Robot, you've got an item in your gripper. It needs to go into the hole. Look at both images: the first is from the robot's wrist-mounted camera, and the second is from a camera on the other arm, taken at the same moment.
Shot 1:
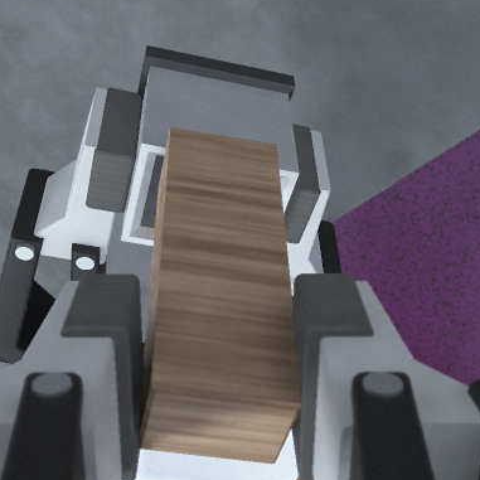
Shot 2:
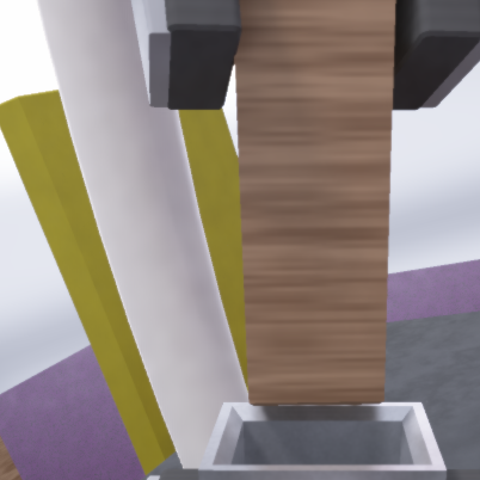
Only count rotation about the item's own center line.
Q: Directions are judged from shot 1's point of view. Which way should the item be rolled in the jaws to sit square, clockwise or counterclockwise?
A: Counterclockwise
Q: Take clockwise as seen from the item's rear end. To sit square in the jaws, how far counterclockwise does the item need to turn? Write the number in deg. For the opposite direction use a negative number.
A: 12
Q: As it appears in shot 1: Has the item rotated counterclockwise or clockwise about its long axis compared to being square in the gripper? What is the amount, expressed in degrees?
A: 12 deg clockwise
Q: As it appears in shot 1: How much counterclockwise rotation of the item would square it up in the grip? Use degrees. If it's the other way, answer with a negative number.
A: 12
